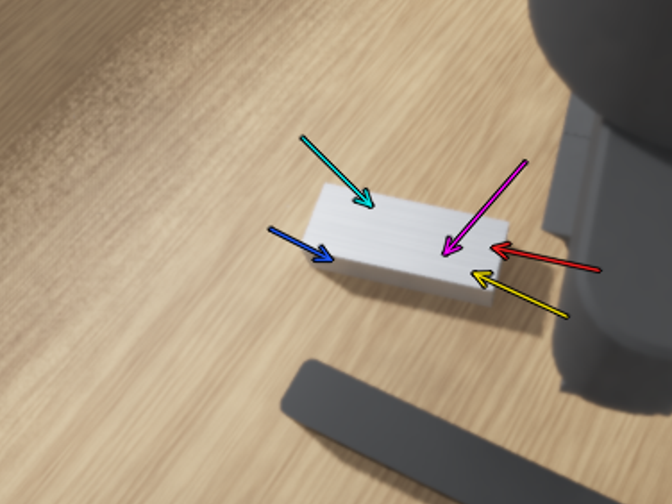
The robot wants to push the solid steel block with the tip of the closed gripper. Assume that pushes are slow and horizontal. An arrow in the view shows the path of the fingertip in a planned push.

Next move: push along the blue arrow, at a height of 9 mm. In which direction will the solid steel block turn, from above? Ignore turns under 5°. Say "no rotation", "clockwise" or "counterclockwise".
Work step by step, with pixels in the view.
The push goes from [270, 229] to [330, 259].
In the view, it goes mostly right.
The center of mass is at [407, 244].
The push's line passes below the center of mass.
Pushing right, below the center of mass, turns it counterclockwise.
Answer: counterclockwise
